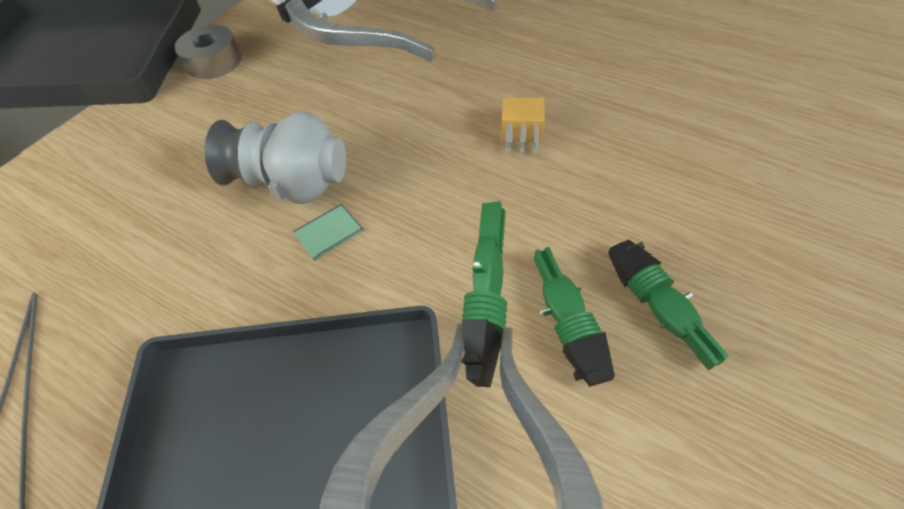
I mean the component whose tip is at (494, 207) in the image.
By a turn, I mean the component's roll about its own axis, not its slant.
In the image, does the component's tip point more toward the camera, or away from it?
away

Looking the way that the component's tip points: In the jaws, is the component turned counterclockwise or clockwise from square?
counterclockwise

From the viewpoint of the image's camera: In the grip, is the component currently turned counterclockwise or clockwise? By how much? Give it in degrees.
counterclockwise, 18.6 degrees

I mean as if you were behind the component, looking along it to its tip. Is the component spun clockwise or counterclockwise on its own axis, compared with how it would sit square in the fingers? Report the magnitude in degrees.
counterclockwise, 18.6 degrees

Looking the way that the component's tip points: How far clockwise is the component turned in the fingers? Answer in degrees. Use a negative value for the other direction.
-18.6
